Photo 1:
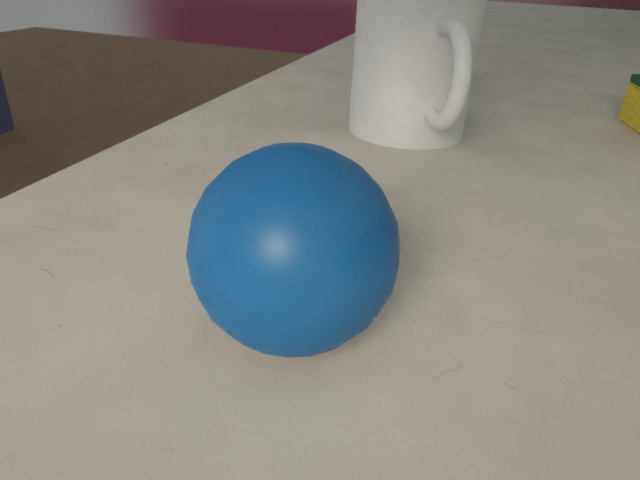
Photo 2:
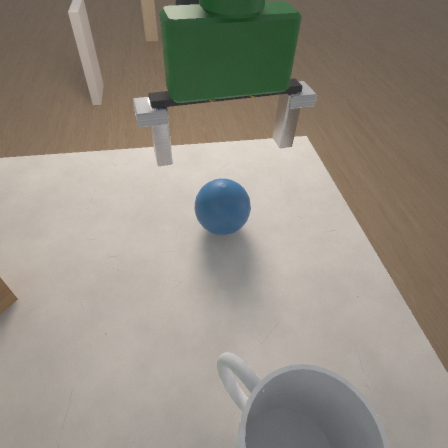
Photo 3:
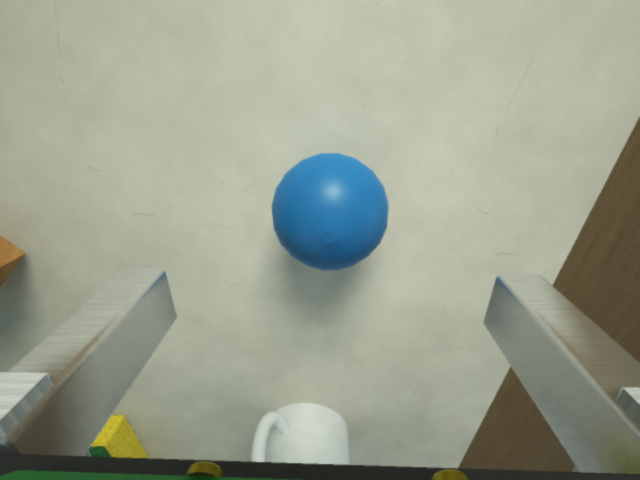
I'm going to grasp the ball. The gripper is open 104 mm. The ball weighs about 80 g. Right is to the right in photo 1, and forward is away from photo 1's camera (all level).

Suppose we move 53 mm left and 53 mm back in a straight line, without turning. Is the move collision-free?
Yes
